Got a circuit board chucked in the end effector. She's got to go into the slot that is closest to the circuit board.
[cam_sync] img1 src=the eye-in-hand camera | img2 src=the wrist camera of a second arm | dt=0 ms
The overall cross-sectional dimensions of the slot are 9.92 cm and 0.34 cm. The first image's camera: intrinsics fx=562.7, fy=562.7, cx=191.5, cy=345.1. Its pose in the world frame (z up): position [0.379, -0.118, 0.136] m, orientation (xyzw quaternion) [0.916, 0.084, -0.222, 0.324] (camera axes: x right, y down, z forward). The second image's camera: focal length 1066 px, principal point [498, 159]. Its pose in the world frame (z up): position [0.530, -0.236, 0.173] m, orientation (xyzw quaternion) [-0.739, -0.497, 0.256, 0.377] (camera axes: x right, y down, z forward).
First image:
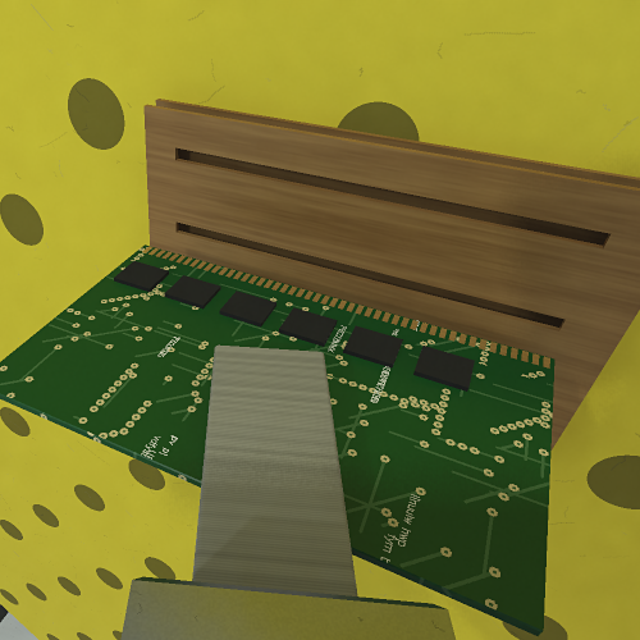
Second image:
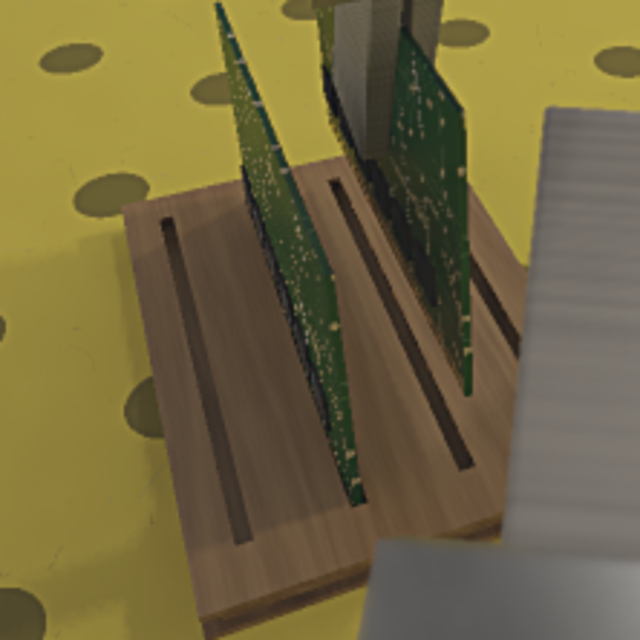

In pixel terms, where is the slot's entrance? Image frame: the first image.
[345, 270]
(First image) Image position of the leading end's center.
[322, 296]
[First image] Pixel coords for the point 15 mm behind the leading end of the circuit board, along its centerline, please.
[300, 330]
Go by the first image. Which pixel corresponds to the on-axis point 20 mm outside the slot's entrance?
[322, 310]
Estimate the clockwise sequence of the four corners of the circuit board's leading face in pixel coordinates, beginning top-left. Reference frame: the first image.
[153, 246], [541, 354], [538, 360], [153, 252]
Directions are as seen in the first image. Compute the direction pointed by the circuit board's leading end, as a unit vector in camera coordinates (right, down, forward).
[0.47, -0.55, 0.69]
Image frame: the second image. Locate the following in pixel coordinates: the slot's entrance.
[389, 301]
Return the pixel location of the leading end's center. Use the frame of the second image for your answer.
[389, 238]
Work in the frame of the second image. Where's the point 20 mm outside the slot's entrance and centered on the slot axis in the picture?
[383, 232]
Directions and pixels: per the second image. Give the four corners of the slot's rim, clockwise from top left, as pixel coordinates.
[327, 181], [340, 178], [474, 462], [457, 468]
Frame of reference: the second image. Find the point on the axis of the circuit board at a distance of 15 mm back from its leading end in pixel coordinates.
[385, 182]
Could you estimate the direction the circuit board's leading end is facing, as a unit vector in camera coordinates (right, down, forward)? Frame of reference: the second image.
[0.00, 0.82, 0.58]
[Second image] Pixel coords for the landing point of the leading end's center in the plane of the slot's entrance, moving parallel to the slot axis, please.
[394, 295]
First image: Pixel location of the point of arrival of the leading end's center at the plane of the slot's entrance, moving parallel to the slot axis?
[342, 264]
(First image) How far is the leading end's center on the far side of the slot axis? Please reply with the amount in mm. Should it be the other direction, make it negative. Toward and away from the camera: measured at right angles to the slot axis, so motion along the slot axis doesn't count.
-1.1
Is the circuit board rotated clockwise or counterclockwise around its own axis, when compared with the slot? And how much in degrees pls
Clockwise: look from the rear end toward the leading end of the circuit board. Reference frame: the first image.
0°
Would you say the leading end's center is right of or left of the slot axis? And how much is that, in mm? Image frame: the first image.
1.6 mm left
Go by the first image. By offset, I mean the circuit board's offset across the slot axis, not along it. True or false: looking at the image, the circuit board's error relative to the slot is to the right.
False
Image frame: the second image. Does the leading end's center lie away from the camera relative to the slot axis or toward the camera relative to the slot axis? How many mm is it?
1.6 mm away
